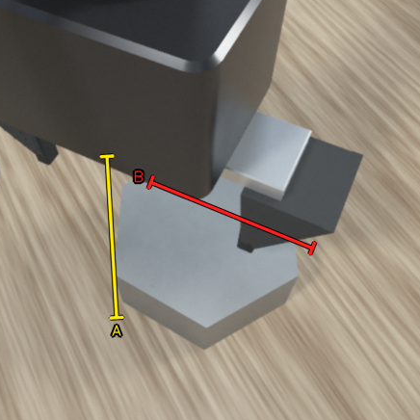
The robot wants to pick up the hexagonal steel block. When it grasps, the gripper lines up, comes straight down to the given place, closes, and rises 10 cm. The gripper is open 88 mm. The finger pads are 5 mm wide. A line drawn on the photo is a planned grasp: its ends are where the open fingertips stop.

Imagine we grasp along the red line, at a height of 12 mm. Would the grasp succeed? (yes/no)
no
